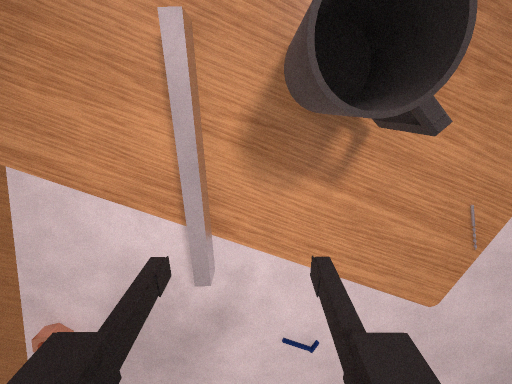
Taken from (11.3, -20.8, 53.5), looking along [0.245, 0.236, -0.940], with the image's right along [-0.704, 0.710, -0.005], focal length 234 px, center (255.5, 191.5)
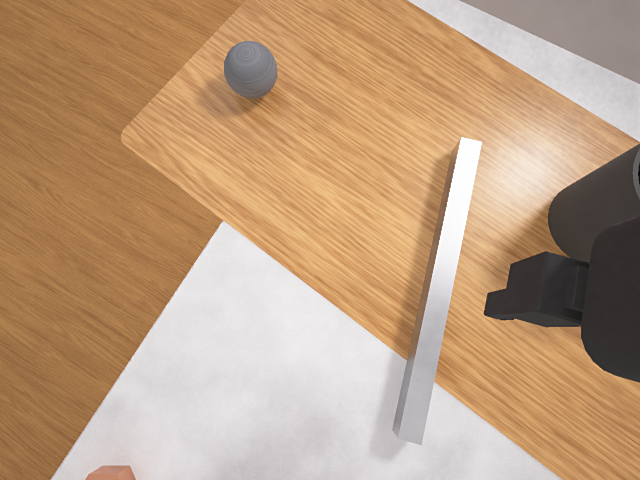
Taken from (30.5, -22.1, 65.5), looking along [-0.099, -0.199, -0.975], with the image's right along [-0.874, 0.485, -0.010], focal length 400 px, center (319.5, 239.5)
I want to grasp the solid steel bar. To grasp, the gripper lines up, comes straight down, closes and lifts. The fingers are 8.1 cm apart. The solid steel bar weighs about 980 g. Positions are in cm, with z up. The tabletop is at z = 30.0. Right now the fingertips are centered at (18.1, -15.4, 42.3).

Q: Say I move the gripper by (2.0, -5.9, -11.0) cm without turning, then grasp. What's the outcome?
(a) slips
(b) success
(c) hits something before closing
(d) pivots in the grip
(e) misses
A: b

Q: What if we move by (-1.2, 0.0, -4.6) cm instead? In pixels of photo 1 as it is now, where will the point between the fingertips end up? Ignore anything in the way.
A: (255, 217)

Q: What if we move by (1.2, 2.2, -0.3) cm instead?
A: (253, 294)
